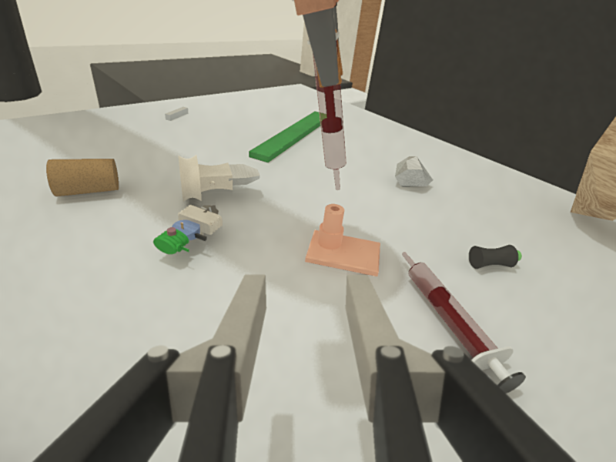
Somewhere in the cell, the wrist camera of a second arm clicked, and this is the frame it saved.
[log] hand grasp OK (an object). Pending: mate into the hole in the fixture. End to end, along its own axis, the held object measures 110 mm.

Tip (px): (338, 189)
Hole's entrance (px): (334, 208)
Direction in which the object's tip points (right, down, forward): [0.13, 0.82, 0.56]
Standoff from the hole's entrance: 15.8 mm
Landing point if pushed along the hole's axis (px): (334, 208)
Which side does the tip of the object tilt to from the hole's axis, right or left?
Right
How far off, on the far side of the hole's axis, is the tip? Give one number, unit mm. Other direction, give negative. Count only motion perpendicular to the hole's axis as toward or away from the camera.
-0.1
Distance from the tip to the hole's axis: 0.1 mm
